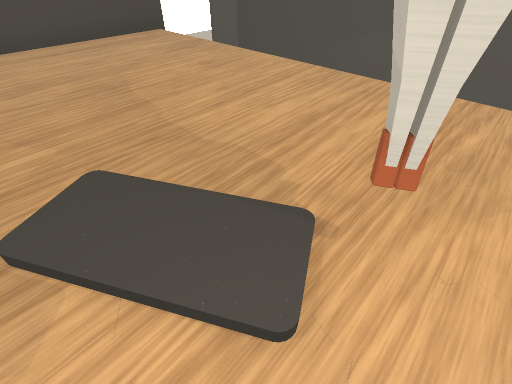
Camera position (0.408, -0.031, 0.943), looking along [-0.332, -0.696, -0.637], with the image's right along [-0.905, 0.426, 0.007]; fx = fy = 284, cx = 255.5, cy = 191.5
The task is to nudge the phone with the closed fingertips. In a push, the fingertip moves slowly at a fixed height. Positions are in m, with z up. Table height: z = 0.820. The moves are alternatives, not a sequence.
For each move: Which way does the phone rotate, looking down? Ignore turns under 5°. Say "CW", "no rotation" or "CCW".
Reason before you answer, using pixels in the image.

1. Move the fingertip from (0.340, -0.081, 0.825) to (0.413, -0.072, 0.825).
Center of mass: (166, 234)
Path: (339, 284) to (191, 382)
Looking along the push, its line passes 0.073 m left of the center of mass.
Pushing on the left turns it clockwise.
Answer: CW

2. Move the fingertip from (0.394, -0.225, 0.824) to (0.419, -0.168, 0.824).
Center of mass: (166, 234)
Path: (162, 159) to (138, 216)
Looking along the push, its line passes 0.019 m right of the center of mass.
Pushing on the right turns it counterclockwise.
Answer: CCW

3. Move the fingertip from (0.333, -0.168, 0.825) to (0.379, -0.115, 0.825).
Center of mass: (166, 234)
Path: (267, 179) to (234, 260)
Looking along the push, its line passes 0.041 m left of the center of mass.
Pushing on the left turns it clockwise.
Answer: CW
